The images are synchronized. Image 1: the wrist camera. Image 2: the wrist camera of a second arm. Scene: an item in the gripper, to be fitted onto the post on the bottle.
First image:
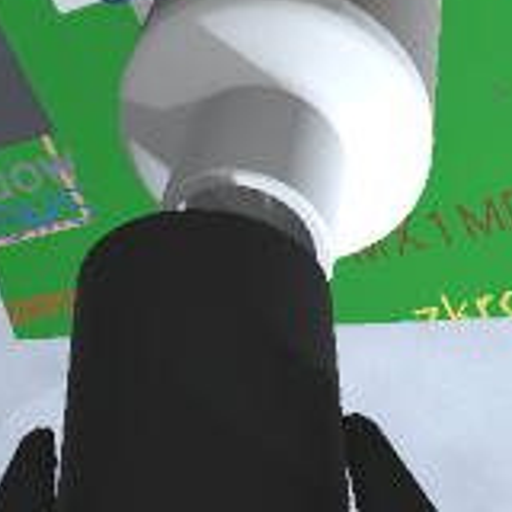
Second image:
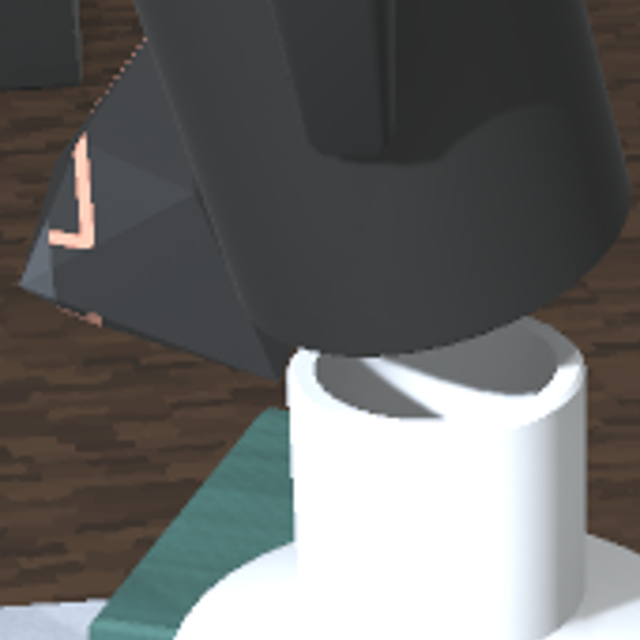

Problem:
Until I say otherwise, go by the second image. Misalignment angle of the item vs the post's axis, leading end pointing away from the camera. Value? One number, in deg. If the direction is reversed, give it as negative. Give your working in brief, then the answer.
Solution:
If it were straight, the item would be seen about 66° from end-on
It's seen about 59° from end-on
Its rear end leans 66 - 59 = 7° nearer to the camera, so its leading end points further from the camera
Answer: 7

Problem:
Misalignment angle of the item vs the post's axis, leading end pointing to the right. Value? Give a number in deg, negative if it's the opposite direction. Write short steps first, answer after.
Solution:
Leading end at (433, 238)
10 mm back along its center line: (387, 85)
If it were straight, that would be at (429, 69)
The difference has a component of 42.5 px to the left
At about 18.34 px/mm, that's 42.5 / 18.34 = 2.3 mm
Its rear end leans asin(2.3 / 10) = 13° that way, so its leading end points to the right
Answer: 13

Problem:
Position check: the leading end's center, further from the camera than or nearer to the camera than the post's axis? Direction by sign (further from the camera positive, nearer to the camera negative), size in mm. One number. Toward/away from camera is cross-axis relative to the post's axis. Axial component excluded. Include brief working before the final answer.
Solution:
The second image: leading end at (433, 238), post at (436, 364)
The first image: leading end at (202, 293), post at (242, 247)
Let g be the gap along the axis, d the offset away from the second image's camera, and s the offset to the right in the second image
s ≈ 0.1 mm
In the second image it looks 7.1 mm out along the axis: 0.9 g + 0.44 d = 7.1
In the first image it looks -2.4 mm across the axis (right is positive): -0.93 d - 0.36 s = -2.4
Solving: g = 6.6 mm, d = 2.5 mm
Answer: 2.5
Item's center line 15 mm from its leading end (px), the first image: (202, 447)
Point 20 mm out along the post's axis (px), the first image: (204, 404)
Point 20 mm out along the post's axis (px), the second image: (427, 26)
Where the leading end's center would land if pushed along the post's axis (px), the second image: (436, 344)
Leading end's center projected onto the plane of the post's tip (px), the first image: (214, 247)

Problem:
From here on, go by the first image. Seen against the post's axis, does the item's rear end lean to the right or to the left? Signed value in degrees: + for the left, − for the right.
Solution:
-12

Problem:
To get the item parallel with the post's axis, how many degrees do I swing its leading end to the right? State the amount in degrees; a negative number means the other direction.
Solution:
12
